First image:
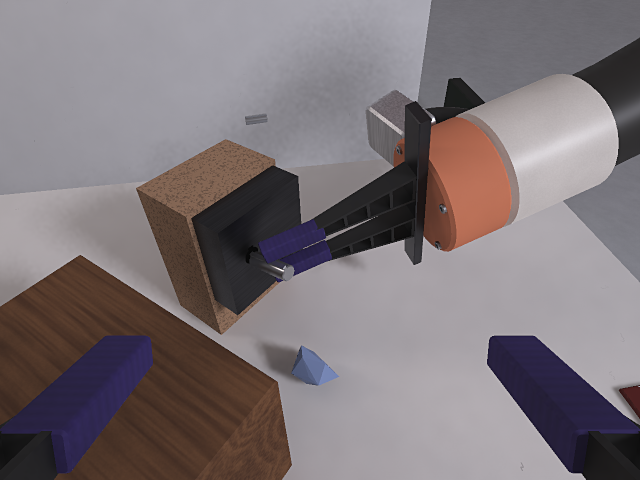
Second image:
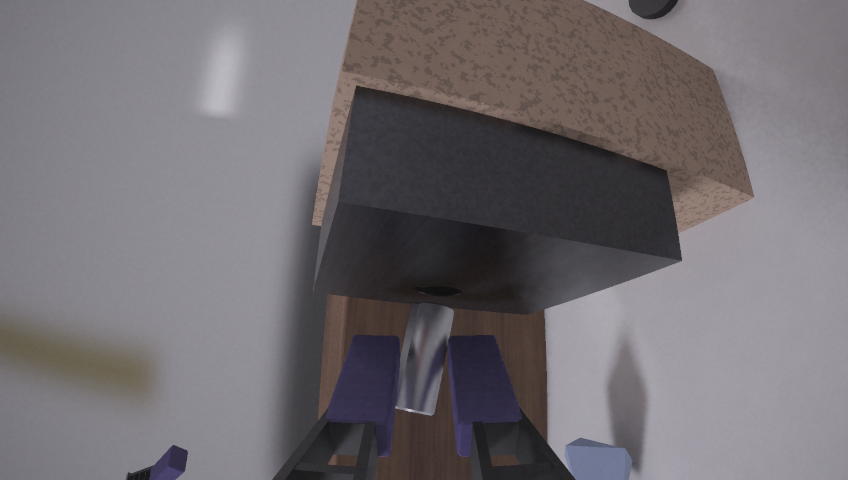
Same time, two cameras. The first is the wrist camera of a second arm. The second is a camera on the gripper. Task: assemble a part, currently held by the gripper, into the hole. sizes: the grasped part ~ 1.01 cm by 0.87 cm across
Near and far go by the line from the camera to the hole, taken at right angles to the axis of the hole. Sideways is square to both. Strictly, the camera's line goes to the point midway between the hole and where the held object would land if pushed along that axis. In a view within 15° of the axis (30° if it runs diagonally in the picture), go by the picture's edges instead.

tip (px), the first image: x=254, y=258
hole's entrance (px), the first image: x=252, y=255
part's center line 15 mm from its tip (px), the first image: x=274, y=267
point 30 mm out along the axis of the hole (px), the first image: x=293, y=279
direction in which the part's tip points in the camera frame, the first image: [-0.78, -0.27, 0.57]
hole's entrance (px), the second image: x=440, y=291
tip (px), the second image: x=436, y=306
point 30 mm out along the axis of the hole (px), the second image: x=435, y=419
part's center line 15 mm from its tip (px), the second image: x=423, y=368
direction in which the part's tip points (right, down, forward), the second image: [0.20, -0.91, 0.38]
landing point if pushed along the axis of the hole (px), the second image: x=437, y=292
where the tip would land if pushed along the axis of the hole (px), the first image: x=250, y=256

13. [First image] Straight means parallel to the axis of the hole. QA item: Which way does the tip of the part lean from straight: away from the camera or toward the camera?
The tip leans 8° away from the camera.

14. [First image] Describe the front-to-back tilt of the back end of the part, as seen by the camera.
Leaning toward the camera

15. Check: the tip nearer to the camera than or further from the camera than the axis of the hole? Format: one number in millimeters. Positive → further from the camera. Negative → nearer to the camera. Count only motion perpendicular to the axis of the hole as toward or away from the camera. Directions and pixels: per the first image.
-1.1

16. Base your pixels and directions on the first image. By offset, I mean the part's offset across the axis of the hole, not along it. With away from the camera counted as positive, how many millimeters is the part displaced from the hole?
-1.1 mm

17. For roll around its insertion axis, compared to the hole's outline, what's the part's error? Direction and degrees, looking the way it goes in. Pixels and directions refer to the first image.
Counterclockwise 17°

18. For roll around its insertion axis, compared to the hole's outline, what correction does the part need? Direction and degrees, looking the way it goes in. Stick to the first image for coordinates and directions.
Clockwise 17°

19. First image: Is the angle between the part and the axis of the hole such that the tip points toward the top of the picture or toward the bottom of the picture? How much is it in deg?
5 degrees down

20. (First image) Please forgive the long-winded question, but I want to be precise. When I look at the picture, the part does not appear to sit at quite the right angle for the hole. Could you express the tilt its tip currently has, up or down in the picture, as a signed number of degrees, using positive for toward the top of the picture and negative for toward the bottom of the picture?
-5°
